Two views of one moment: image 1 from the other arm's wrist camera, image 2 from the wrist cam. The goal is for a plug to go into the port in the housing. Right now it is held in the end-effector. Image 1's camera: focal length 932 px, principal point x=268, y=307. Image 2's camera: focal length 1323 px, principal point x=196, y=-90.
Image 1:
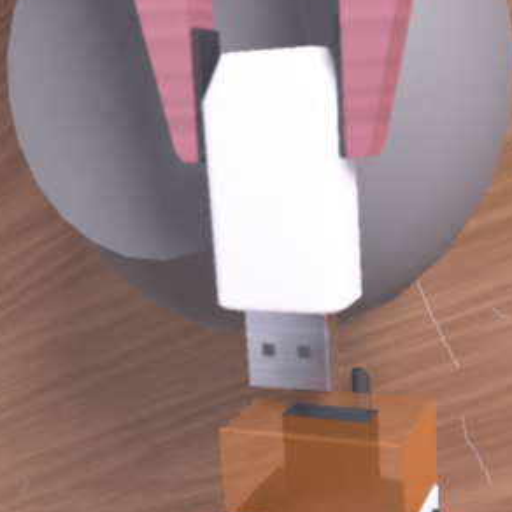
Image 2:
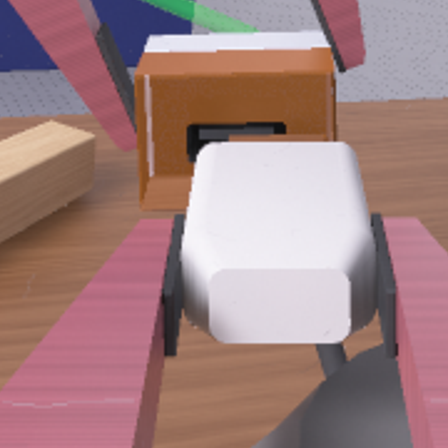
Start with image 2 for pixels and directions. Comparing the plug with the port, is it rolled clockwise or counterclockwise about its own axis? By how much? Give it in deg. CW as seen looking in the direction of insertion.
1° clockwise

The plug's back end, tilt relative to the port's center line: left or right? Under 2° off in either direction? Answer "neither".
neither
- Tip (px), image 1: x=294, y=385
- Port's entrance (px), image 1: x=329, y=412
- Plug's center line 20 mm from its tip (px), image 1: x=286, y=245
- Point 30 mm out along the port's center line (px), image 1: x=318, y=198
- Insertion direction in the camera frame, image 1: [0.06, 0.97, 0.24]
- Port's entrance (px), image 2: x=236, y=142
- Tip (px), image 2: x=276, y=151
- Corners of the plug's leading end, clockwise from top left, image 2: x=227, y=134, x=324, y=133, x=324, y=168, x=228, y=169
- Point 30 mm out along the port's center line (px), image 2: x=229, y=228
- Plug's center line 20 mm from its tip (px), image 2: x=277, y=207
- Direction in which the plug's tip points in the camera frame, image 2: [0.05, -0.13, 0.99]
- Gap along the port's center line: 3.6 mm
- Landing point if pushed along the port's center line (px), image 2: x=276, y=143
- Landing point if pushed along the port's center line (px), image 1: x=296, y=409

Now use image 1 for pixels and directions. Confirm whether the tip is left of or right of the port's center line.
Left
